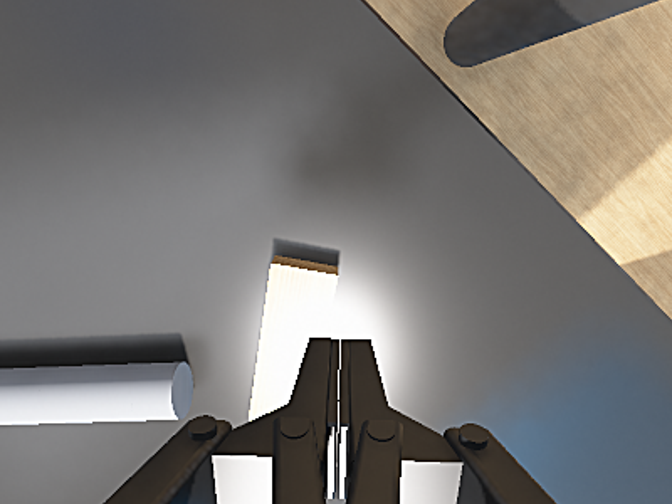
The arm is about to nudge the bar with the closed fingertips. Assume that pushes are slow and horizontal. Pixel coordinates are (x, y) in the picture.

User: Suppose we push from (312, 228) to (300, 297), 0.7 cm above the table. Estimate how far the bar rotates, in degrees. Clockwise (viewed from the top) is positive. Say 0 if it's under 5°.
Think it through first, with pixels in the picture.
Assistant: In the picture, it goes mostly down.
The center of mass is at (290, 352).
The push's line passes through the center of mass.
Pushing down, through the center of mass, slides it with almost no turn.
Answer: 0
